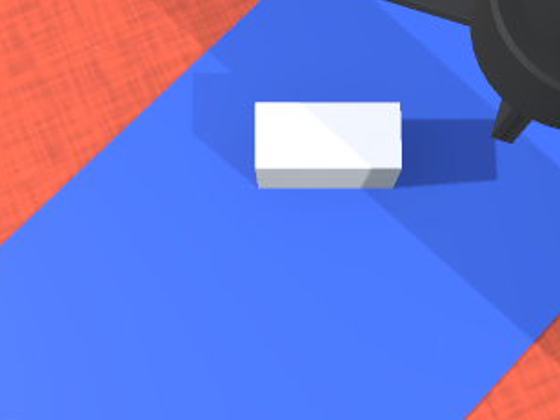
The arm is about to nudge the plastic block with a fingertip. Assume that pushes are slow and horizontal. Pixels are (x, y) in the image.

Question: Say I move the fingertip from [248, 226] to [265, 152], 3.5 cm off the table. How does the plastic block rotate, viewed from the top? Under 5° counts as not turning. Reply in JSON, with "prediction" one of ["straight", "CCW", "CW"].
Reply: {"prediction": "CW"}
